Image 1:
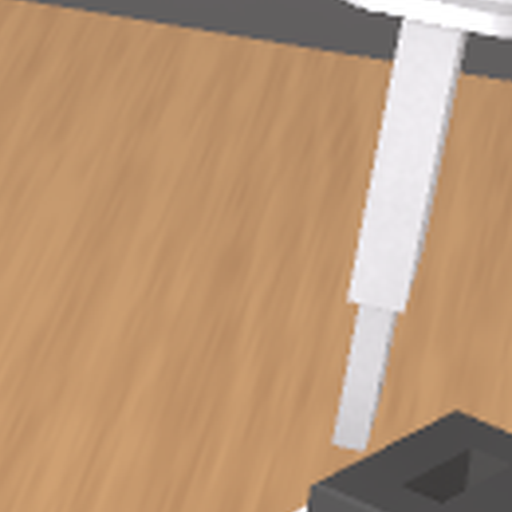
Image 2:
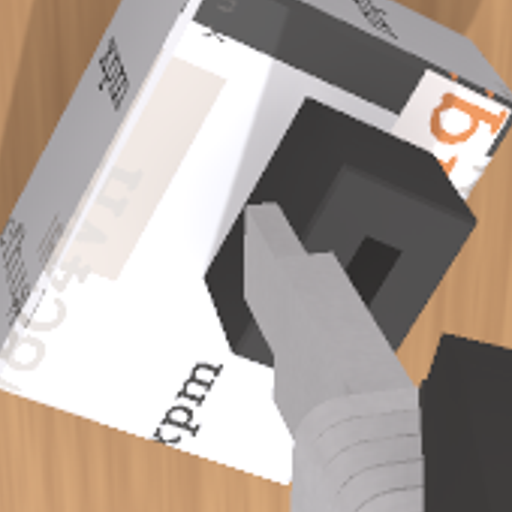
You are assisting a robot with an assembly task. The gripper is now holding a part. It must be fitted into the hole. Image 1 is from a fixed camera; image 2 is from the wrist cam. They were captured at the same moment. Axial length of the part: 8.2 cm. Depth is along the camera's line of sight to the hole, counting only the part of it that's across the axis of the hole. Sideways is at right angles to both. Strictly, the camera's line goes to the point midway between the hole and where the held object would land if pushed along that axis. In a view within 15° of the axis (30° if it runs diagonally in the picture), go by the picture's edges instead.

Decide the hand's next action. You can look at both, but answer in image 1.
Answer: Tilt the part's rear end 2.8° to the left, pivoting on its tip. Turn it 27.8° clockwise, as seen from its rear end. Shift the part 9 mm to the right and 6 mm nearer to the camera. Then push it straight in.
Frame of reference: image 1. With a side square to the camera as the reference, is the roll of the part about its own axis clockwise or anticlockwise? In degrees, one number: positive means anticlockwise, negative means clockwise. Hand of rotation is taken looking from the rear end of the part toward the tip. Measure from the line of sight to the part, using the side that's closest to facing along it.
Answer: -2.6
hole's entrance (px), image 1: (457, 474)
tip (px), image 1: (355, 426)
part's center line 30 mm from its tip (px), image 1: (422, 92)
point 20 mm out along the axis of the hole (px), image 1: (492, 250)
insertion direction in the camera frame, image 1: [-0.13, 0.91, 0.40]
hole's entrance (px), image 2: (355, 290)
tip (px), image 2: (258, 248)
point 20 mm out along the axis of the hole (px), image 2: (416, 409)
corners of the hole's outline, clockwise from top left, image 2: (365, 235), (402, 251), (346, 342), (309, 328)
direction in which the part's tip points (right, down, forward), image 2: [-0.30, -0.52, 0.80]
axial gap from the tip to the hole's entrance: 0 mm
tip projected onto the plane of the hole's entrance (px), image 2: (258, 247)
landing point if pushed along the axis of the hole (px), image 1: (355, 428)
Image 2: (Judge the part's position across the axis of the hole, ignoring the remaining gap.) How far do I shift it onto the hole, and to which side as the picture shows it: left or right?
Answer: 6 mm to the right
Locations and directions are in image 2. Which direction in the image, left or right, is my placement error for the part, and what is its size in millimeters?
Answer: Left, 6 mm
